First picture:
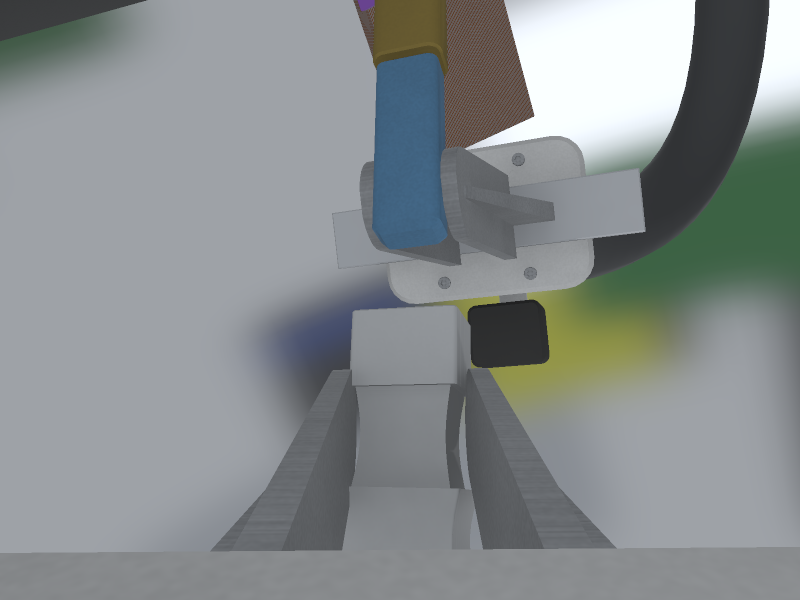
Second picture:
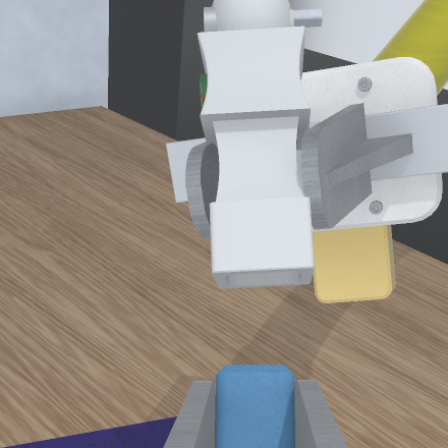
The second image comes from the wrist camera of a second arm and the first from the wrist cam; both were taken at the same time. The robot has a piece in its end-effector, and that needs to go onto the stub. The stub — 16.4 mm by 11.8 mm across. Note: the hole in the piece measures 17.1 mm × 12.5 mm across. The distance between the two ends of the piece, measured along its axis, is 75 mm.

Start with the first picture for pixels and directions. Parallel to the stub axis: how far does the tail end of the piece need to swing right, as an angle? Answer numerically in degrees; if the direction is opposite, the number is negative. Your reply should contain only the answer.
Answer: +1
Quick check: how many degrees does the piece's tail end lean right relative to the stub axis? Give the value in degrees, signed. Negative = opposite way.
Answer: -1
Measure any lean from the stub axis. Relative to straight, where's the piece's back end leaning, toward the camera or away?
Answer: It's leaning away from the camera.
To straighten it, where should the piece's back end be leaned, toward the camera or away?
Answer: It should be leaned toward the camera.
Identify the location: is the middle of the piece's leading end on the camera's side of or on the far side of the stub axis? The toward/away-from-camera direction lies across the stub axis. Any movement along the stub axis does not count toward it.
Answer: camera's side
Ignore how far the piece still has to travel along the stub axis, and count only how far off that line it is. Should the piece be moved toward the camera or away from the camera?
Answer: away from the camera
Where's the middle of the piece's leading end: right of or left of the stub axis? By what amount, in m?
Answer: 0.001 m right
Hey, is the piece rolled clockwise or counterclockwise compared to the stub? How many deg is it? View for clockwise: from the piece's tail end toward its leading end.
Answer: 1° clockwise
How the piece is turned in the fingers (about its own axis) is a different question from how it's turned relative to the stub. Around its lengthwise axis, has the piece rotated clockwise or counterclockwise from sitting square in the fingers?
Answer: counterclockwise
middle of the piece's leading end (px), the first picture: (413, 318)
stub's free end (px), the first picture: (410, 239)
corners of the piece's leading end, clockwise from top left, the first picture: (350, 309), (456, 304), (471, 326), (376, 330)
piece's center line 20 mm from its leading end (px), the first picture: (411, 411)
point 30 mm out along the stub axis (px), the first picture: (409, 361)
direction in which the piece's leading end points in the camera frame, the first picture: [0.02, -0.96, 0.29]
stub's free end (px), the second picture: (255, 368)
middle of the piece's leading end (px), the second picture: (263, 278)
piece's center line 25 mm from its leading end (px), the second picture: (258, 175)
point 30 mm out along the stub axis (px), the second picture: (255, 237)
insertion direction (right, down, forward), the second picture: [0.00, 0.96, -0.27]
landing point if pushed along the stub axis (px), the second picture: (263, 371)
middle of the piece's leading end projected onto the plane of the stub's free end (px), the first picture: (413, 231)
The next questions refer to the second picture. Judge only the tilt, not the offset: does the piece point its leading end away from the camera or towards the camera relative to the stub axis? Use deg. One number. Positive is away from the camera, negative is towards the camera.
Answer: +6
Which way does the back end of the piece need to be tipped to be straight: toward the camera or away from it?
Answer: The back end needs to be tipped away from the camera.
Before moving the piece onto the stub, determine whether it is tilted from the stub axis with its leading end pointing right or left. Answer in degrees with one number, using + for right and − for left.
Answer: +3
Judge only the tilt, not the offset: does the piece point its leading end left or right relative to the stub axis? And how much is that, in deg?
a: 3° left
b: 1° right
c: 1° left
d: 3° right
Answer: d
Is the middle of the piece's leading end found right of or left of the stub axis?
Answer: right
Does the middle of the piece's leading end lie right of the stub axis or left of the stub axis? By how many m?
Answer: 0.002 m right
